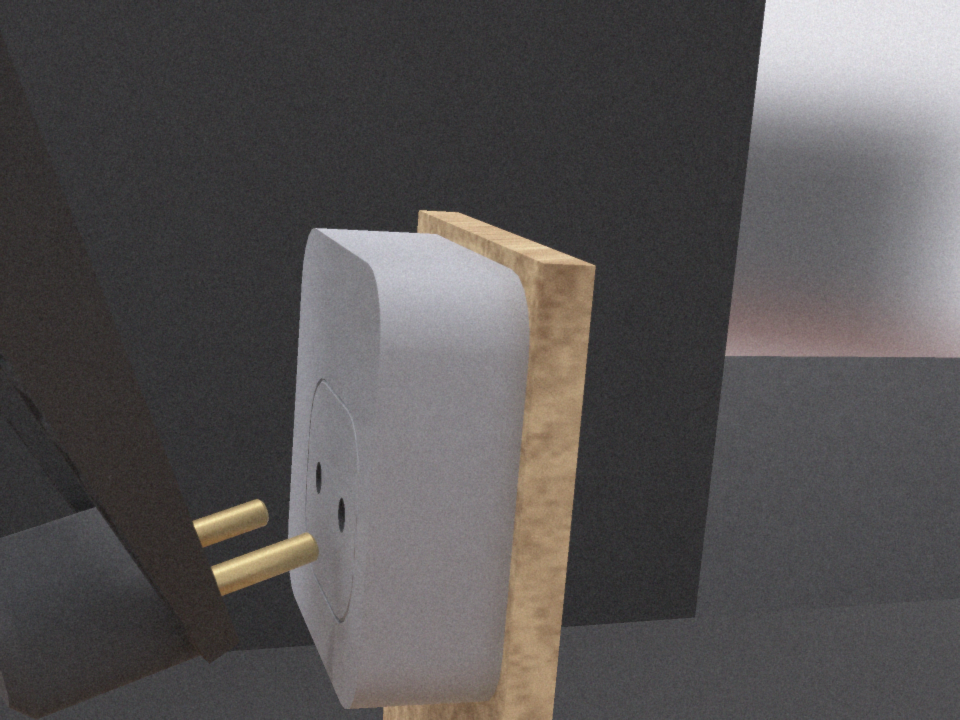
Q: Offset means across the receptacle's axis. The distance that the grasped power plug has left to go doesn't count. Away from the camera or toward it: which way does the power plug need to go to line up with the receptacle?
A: toward
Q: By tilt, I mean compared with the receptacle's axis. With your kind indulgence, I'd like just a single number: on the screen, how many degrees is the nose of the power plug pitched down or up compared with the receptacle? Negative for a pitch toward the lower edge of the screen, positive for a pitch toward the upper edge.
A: +18°
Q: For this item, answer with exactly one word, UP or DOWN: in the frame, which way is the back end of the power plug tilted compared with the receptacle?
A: DOWN
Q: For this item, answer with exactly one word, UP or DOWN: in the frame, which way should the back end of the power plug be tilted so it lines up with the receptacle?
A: UP
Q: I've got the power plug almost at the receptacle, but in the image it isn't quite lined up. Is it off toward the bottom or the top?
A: bottom
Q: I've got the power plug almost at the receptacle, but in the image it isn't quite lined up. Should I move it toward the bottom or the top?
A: top
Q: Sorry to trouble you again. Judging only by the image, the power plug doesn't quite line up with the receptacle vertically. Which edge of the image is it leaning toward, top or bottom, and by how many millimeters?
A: Bottom, 4.7 mm
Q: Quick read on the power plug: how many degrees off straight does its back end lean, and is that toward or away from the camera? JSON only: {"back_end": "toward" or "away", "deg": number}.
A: {"back_end": "toward", "deg": 10}
